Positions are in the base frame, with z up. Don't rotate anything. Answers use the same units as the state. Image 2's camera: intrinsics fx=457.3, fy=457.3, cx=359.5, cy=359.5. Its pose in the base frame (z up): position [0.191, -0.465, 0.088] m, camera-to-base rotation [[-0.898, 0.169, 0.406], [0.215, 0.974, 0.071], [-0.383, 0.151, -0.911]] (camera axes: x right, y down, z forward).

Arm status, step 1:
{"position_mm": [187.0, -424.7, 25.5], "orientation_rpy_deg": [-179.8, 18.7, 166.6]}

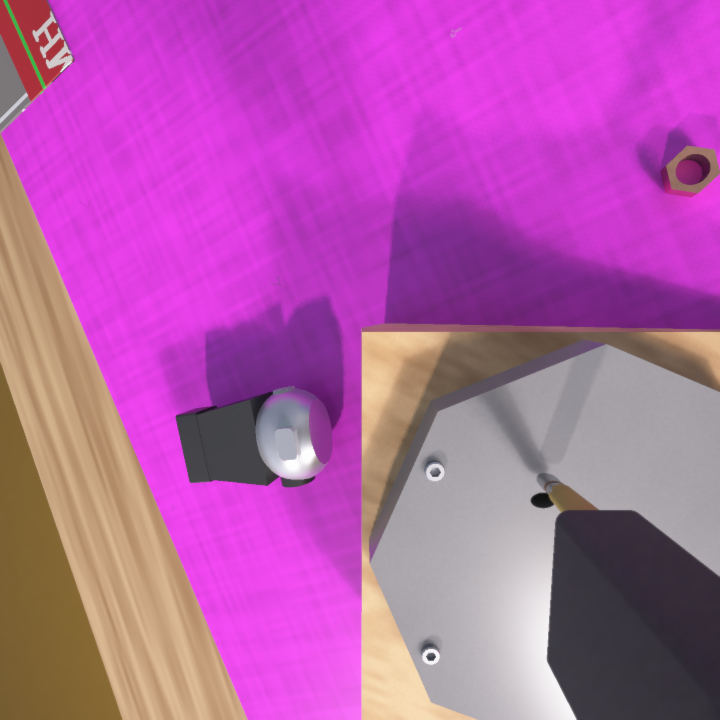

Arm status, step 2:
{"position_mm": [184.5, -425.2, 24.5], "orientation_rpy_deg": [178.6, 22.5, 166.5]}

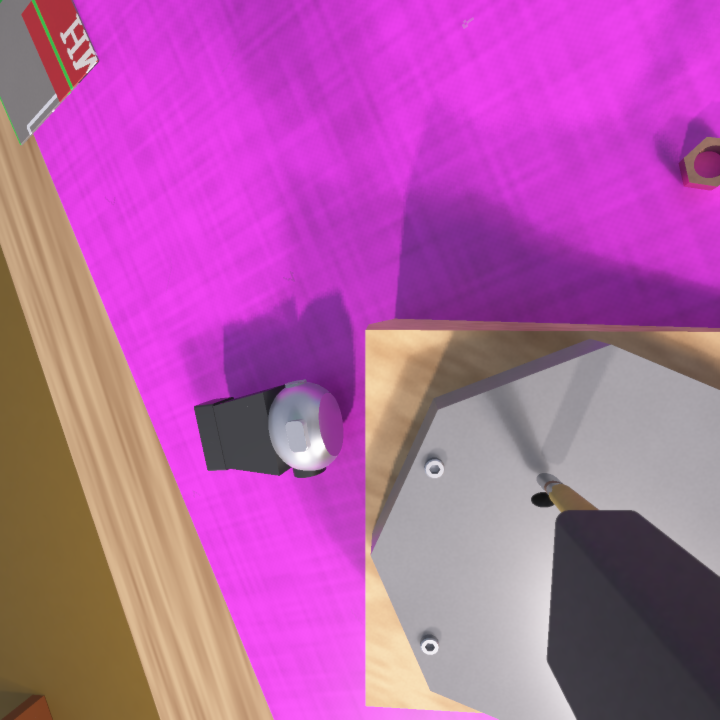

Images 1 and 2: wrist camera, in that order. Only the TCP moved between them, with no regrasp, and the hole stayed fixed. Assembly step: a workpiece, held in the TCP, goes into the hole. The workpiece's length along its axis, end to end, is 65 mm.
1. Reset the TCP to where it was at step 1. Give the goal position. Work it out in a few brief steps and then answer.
Now at [184.5, -425.2, 24.5]
Move by [2.5, 0.5, 1.0]
x: 184.5 + 2.5 = 187.0
y: -425.2 + 0.5 = -424.7
z: 24.5 + 1.0 = 25.5
Answer: [187.0, -424.7, 25.5]

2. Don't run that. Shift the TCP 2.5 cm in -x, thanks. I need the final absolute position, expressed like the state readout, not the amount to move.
[159.5, -425.2, 24.5]
